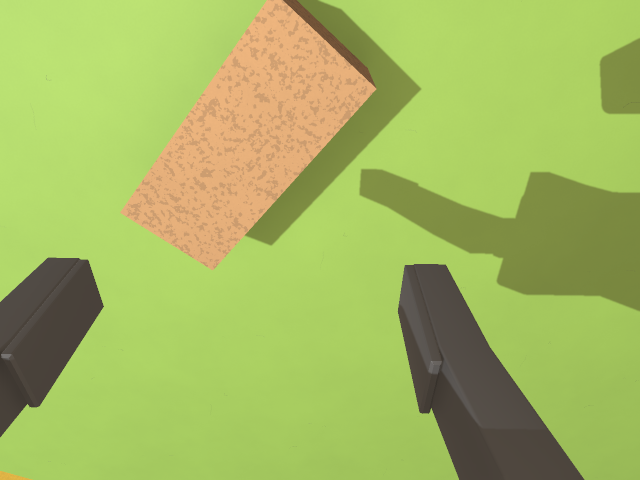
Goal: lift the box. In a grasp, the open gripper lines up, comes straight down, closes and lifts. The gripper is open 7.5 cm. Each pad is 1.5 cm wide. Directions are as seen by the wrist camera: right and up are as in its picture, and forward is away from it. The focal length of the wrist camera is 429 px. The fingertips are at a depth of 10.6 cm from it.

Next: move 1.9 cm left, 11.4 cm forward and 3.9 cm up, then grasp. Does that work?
No.

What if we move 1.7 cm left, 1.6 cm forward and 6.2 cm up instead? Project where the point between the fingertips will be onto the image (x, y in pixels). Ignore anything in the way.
(197, 60)

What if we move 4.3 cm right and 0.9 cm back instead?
(435, 290)

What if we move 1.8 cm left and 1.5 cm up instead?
(176, 223)

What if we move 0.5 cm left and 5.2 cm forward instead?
(259, 270)

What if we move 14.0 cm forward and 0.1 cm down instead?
(289, 260)

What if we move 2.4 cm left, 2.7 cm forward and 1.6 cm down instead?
(185, 327)

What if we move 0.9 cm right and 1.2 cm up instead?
(283, 238)

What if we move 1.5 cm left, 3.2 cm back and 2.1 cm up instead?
(133, 184)
